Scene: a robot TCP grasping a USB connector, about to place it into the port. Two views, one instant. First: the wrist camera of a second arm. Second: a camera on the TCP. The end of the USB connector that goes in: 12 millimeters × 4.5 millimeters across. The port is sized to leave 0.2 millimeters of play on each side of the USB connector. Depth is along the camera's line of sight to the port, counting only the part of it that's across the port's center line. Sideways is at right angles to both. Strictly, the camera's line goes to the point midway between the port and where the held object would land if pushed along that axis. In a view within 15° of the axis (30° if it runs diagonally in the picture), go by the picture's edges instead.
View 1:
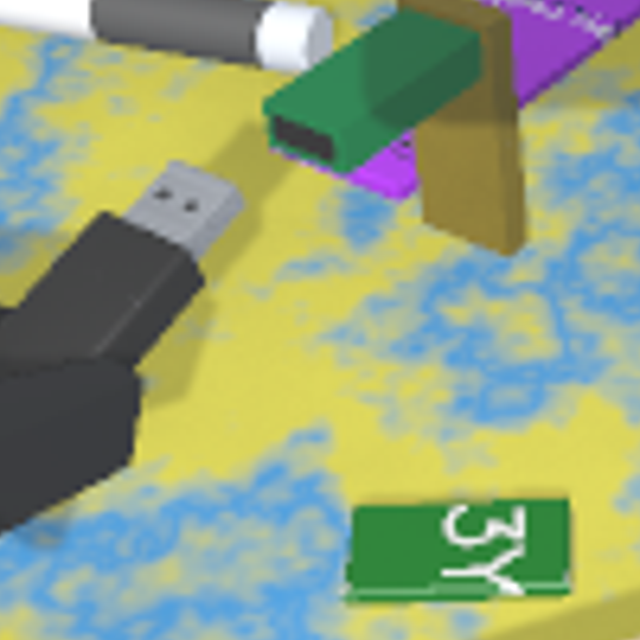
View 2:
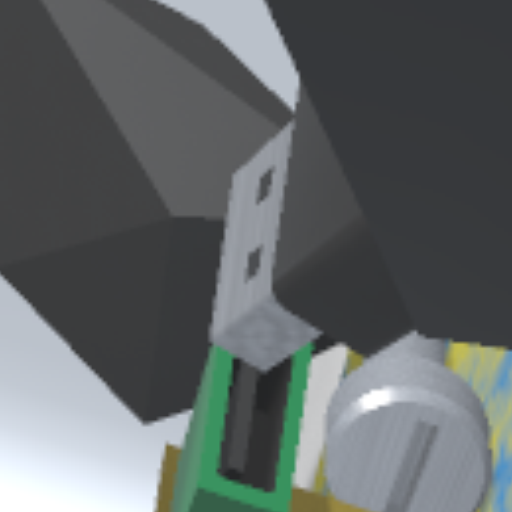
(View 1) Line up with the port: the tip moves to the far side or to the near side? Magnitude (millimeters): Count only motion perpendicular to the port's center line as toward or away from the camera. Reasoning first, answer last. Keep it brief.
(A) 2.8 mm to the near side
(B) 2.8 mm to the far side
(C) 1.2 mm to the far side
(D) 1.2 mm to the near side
View 1: tip at [210, 180], port at [303, 138]
View 2: tip at [248, 275], port at [255, 414]
Let g be the gap along the axis, d the offset away from view 1's camera, and s the offset downward in view 1
s ≈ -2.6 mm
In view 1 it looks 13.6 mm out along the axis: 0.82 g + 0.57 d = 13.6
In view 2 it looks 7.8 mm out along the axis: 0.44 g - 0.54 d + 0.72 s = 7.8
Solving: g = 18.5 mm, d = -2.8 mm
Final answer: B
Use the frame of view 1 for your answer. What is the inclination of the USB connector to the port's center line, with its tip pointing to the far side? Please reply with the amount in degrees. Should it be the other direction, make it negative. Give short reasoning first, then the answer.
If it were straight, the USB connector would be seen about 58° from end-on
It's seen about 71° from end-on
Its back end leans 71 - 58 = 13° to the far side, so its tip points to the near side
Final answer: -13
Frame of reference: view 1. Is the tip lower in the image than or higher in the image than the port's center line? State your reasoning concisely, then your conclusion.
Tip at [210, 180], port at [303, 138]
Gap along the axis ≈ 18.5 mm
Pushed straight in, it lands at [302, 117]
Its miss has a component of 18.0 px toward the top of the picture
Scale that way ≈ 7.03 px/mm
Offset = 18.0 / 7.03 = 2.6 mm
Final answer: higher
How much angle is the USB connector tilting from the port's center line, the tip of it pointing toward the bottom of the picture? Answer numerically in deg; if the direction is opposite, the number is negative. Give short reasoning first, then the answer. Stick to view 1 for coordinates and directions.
Tip at [210, 180]
30 mm back along its center line: [67, 346]
If it were straight, that would be at [43, 294]
The difference has a component of 56.4 px toward the bottom of the picture
At about 7.81 px/mm, that's 56.4 / 7.81 = 7.2 mm
Its back end leans asin(7.2 / 30) = 14° that way, so its tip points toward the top of the picture
Final answer: -14
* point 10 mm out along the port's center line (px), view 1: [255, 172]
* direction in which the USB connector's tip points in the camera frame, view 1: [0.55, -0.72, 0.42]
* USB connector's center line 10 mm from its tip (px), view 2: [322, 217]
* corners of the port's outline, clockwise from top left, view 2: [237, 332], [294, 353], [274, 494], [216, 475]
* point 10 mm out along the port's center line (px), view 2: [278, 358]
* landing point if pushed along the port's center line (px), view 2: [211, 392]
